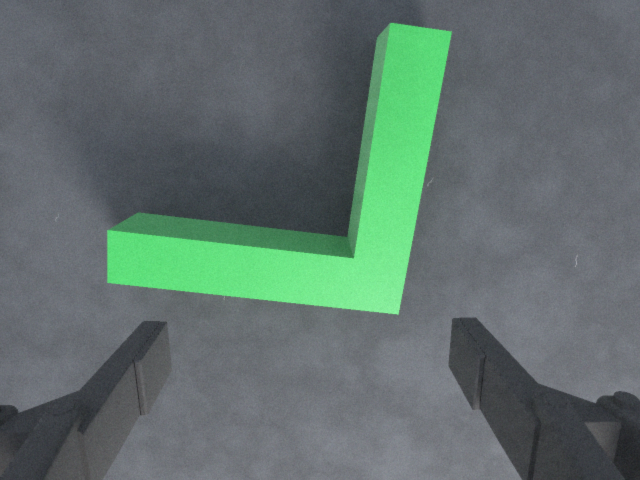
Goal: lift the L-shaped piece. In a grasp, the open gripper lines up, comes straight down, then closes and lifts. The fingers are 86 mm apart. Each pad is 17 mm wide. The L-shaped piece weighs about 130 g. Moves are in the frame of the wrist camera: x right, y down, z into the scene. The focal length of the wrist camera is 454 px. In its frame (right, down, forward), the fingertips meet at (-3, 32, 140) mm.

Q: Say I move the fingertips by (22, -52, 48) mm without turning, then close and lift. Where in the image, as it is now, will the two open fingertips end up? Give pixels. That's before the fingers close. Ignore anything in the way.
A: (262, 191) and (470, 190)

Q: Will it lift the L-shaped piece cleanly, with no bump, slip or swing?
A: Yes.

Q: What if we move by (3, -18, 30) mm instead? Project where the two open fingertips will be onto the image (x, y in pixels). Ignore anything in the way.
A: (204, 278) and (434, 276)

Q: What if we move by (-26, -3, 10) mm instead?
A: (101, 328) and (363, 325)

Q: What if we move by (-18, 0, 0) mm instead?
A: (112, 345) and (392, 342)

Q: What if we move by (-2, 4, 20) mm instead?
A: (184, 343) and (429, 340)

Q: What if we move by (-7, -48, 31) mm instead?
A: (179, 199) and (408, 197)

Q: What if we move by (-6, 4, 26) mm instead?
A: (177, 340) and (413, 337)

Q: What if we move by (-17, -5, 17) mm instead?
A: (135, 320) and (385, 317)
